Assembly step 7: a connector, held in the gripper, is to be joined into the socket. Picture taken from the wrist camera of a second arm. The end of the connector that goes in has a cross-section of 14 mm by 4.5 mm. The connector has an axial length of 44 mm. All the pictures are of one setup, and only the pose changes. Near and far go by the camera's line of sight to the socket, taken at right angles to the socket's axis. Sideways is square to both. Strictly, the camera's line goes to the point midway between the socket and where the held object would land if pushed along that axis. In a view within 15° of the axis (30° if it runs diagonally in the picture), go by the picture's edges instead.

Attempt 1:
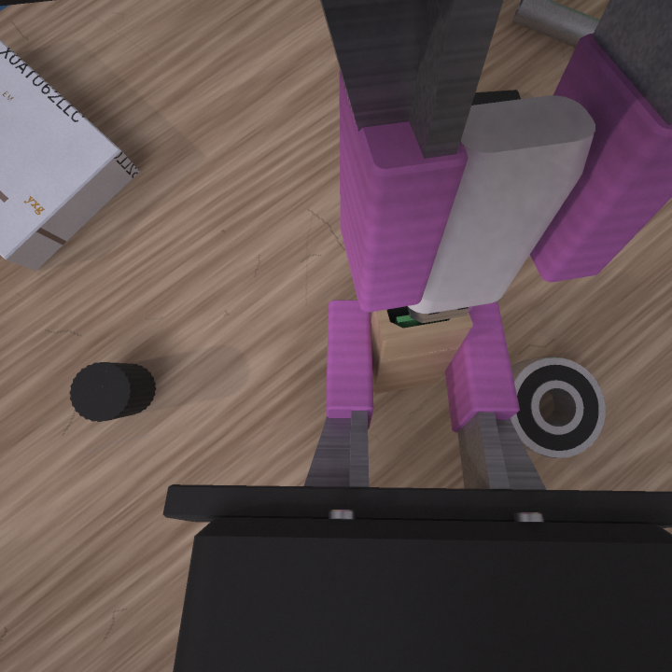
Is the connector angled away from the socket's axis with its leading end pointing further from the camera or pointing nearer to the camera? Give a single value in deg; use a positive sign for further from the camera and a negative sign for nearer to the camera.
0
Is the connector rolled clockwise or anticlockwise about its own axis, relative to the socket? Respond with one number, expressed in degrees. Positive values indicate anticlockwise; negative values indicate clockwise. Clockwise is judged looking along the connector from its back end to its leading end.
0
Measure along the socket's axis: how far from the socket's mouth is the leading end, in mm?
0 mm

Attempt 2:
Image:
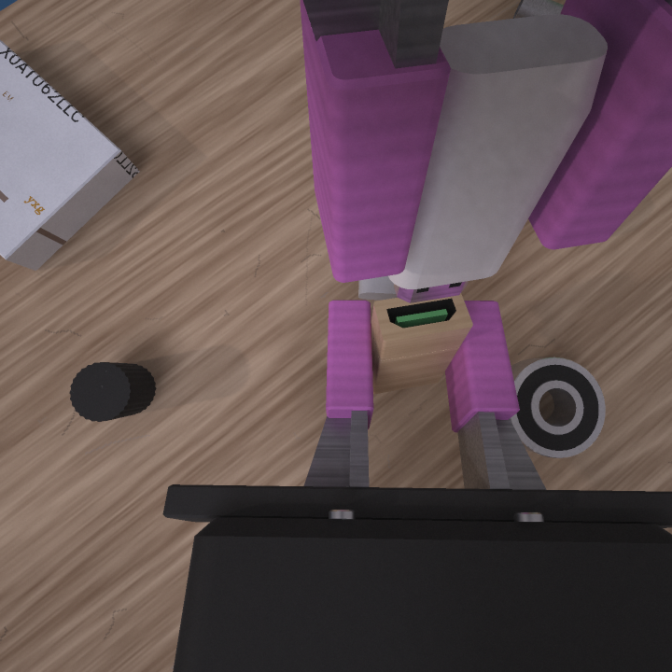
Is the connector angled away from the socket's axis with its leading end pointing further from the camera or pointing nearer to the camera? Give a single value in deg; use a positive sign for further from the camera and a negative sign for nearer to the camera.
0
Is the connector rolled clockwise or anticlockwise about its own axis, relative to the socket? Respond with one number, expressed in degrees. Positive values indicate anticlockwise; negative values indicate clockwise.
0
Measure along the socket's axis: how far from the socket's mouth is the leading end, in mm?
9 mm

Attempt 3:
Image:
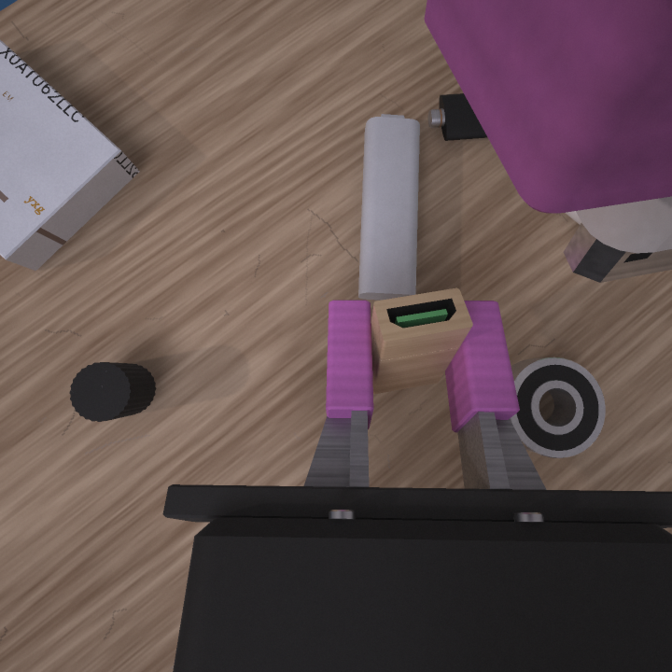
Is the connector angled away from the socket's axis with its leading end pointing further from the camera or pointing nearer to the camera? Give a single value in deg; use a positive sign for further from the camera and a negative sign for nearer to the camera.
5
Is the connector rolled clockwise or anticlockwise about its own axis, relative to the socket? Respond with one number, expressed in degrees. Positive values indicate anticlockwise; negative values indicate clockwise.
-3
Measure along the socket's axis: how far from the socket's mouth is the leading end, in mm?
41 mm

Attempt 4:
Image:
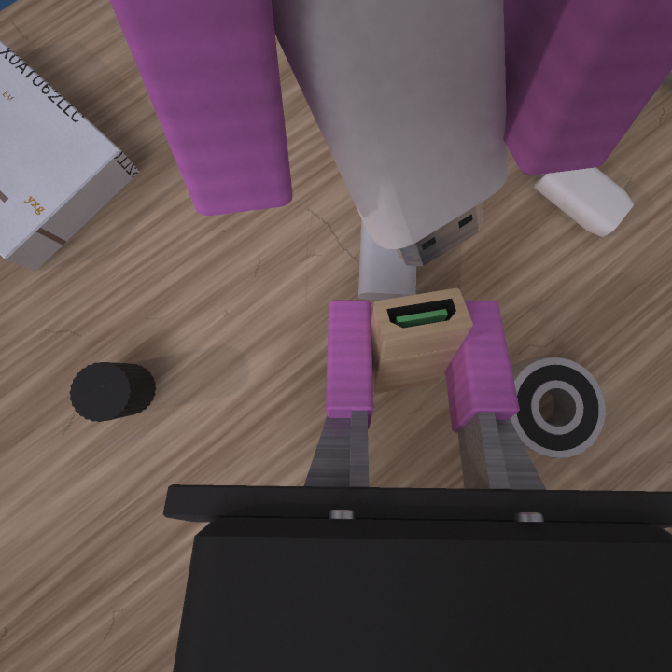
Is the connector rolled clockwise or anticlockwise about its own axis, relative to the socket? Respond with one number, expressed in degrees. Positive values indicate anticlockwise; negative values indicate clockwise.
13
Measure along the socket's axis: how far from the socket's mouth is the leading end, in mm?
25 mm

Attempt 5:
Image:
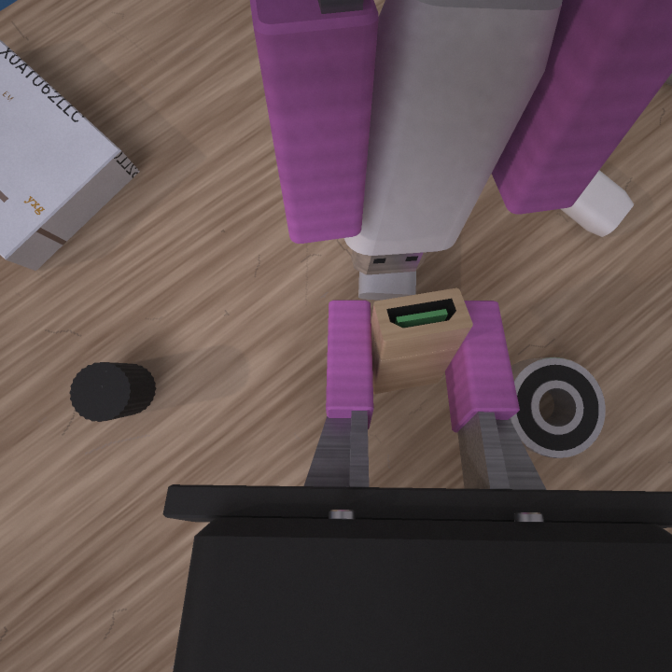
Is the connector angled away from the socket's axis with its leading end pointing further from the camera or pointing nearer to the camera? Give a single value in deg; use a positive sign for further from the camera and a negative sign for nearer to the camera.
-3
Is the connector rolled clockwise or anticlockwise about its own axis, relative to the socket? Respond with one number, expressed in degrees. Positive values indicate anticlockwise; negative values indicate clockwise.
-1
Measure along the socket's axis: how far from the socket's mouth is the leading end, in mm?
12 mm

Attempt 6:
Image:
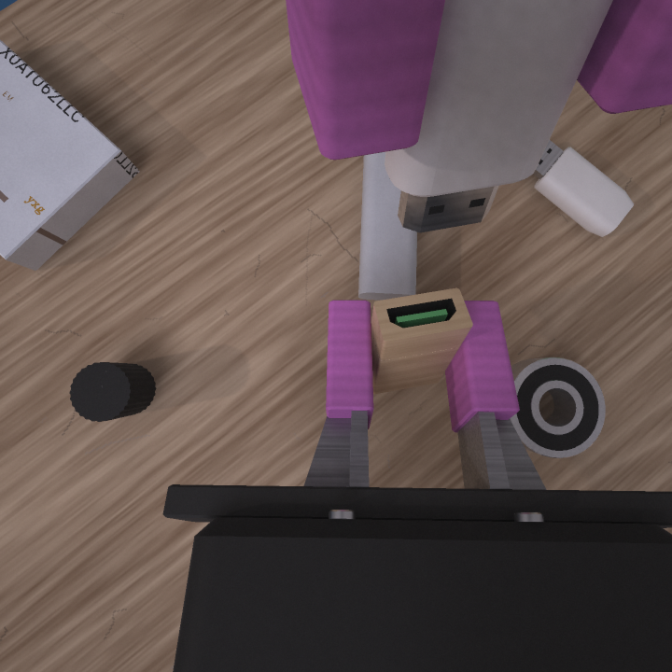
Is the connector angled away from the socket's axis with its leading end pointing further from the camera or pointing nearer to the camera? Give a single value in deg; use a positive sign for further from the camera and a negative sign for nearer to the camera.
-5
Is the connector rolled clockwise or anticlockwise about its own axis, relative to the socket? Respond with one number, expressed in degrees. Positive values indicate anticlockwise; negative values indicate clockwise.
2
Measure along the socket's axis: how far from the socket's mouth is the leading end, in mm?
28 mm
